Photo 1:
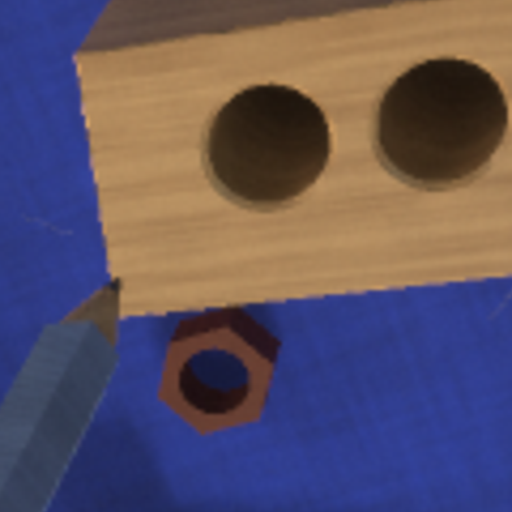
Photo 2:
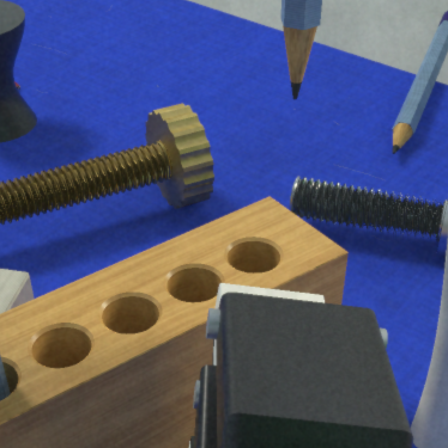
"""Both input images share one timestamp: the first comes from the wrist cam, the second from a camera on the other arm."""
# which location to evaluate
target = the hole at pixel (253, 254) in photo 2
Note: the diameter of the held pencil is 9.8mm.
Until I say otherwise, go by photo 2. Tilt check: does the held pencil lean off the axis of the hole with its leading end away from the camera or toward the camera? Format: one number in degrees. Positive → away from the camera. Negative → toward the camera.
-2

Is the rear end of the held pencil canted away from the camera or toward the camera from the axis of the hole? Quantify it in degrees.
2° away

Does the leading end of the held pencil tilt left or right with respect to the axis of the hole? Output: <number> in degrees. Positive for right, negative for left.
0

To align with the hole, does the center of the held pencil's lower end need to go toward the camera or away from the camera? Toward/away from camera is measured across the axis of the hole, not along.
toward

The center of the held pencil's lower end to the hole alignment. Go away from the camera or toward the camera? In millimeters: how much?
3 mm toward
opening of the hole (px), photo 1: (267, 147)
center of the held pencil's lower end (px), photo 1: (116, 281)
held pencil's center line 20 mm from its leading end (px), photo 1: (72, 364)
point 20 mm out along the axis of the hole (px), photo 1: (240, 208)
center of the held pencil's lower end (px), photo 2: (295, 98)
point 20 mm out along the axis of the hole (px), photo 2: (255, 195)
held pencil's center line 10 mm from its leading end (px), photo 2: (297, 59)
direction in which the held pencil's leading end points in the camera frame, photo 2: [0.00, 0.73, 0.68]
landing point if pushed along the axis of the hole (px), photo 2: (285, 248)
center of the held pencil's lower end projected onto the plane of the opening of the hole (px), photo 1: (193, 131)

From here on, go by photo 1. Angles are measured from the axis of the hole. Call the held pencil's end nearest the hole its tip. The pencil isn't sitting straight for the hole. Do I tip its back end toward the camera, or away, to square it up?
Toward

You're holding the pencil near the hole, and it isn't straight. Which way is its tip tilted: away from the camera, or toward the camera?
toward
